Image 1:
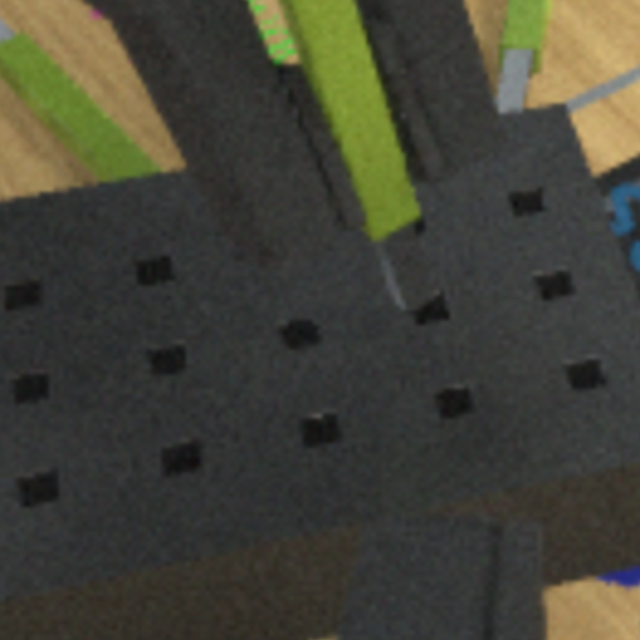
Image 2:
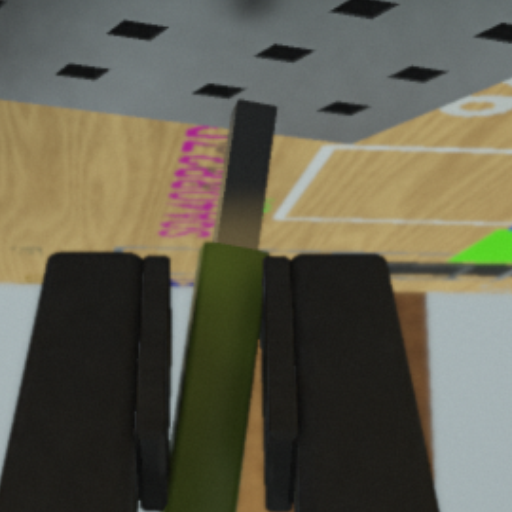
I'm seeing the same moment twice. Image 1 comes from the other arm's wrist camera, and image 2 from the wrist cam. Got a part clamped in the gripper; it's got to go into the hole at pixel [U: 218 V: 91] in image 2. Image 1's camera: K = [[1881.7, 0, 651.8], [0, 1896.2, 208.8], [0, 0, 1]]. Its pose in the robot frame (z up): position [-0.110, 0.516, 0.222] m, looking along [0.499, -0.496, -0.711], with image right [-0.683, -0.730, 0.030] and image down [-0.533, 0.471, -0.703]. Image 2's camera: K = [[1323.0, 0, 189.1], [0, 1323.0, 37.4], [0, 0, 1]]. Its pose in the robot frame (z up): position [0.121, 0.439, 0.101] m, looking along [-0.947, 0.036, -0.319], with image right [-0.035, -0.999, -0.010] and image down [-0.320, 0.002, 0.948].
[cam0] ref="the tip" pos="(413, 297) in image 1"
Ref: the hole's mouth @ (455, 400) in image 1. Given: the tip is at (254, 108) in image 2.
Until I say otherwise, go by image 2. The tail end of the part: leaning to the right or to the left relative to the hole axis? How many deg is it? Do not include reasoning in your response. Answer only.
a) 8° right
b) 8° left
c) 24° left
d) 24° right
b
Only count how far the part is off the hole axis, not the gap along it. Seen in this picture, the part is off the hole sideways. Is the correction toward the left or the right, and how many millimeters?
Toward the left, 3.4 mm
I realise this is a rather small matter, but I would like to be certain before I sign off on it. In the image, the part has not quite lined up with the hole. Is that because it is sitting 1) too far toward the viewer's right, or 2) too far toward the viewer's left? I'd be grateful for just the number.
1
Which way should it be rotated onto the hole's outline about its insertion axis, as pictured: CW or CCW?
CW
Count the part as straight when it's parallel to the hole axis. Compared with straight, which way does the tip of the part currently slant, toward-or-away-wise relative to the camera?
Away from the camera
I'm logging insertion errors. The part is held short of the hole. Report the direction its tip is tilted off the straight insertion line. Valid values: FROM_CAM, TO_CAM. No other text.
FROM_CAM
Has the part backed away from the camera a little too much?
No
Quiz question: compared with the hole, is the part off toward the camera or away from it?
Toward it
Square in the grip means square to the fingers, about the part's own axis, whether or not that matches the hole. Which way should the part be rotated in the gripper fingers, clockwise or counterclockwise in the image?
Counterclockwise
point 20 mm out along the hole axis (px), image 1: (446, 273)
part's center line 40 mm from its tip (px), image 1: (323, 24)
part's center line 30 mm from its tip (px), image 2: (206, 449)
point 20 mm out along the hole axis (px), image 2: (218, 293)
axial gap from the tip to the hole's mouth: 4.8 mm
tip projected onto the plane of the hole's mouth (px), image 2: (253, 57)
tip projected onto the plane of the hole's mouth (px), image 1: (416, 326)
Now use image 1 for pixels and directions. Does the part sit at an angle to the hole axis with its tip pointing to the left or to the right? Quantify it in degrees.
right, 9°
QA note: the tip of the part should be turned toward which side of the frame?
Left
